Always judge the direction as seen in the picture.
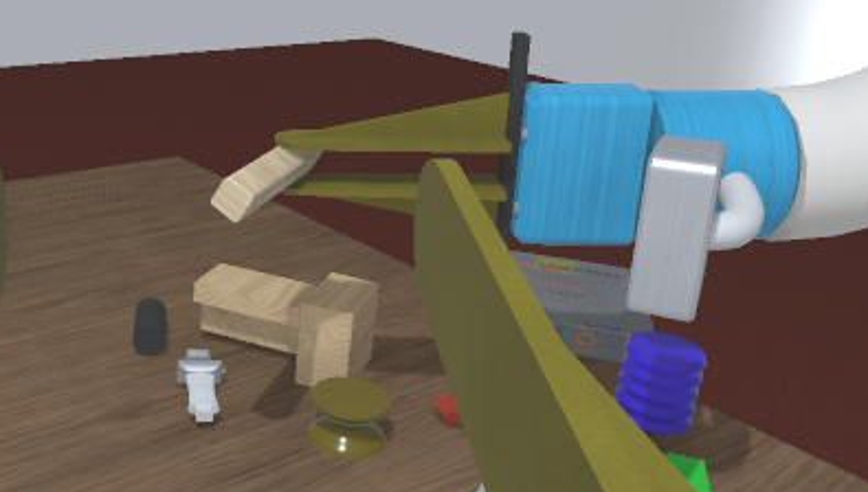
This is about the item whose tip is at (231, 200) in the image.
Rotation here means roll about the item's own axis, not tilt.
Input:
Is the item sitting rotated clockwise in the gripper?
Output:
yes
